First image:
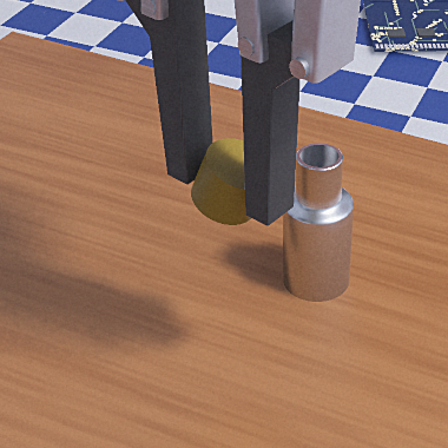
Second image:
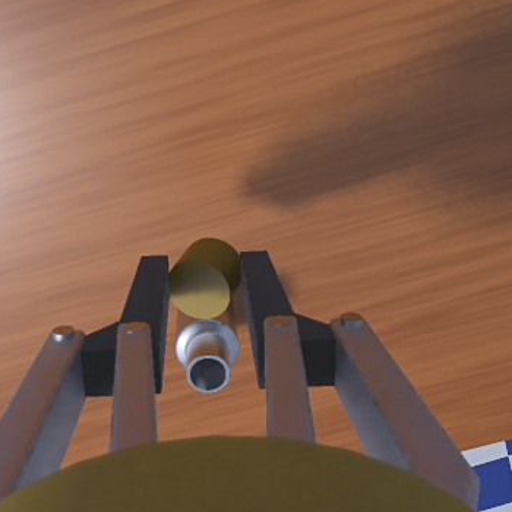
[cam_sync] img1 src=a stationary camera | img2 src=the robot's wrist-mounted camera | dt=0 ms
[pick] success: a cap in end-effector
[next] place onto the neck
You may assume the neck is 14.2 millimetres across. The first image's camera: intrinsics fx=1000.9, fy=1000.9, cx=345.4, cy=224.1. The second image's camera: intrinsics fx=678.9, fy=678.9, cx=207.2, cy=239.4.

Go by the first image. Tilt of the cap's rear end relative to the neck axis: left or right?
Right
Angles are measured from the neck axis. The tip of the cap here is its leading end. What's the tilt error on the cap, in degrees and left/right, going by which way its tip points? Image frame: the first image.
20° left
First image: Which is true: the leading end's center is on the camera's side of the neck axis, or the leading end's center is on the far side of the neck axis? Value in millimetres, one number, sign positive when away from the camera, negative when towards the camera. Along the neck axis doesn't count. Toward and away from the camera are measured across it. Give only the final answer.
-28
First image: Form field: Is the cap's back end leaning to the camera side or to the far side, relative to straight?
The back end leans 8° to the camera side.
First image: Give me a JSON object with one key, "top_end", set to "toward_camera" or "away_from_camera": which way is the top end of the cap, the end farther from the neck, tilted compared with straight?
{"top_end": "toward_camera"}
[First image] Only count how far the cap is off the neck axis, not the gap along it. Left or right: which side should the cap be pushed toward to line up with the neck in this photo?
right
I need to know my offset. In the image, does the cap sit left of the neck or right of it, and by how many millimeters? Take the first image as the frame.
Left of it, 28 mm
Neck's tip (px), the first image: [319, 155]
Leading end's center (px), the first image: [223, 199]
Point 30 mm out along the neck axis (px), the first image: [321, 68]
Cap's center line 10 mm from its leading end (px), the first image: [234, 175]
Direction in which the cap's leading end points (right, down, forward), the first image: [-0.38, 0.65, 0.66]
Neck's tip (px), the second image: [208, 374]
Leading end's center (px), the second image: [214, 265]
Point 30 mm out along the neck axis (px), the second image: [210, 429]
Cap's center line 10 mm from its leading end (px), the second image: [203, 282]
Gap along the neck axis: 5 mm
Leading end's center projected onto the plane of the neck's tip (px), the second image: [213, 259]
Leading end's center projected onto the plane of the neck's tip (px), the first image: [224, 214]
